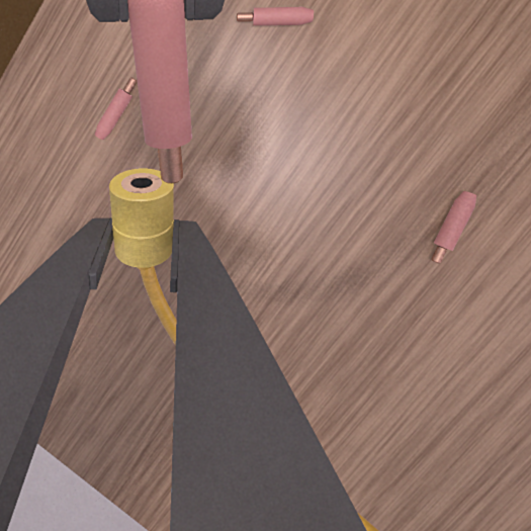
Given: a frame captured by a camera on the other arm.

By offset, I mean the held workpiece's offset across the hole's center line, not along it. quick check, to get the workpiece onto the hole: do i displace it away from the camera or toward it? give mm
away from the camera, 12.4 mm
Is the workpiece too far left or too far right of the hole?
right
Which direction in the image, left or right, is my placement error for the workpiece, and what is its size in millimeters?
Right, 8.0 mm
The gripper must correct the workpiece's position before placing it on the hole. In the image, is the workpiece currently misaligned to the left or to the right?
To the right
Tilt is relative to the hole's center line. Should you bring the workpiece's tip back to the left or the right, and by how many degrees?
The left, 5°
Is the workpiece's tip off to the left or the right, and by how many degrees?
The right, 5°
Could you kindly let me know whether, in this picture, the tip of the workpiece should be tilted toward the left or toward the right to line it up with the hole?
The tip should be tilted toward the left.
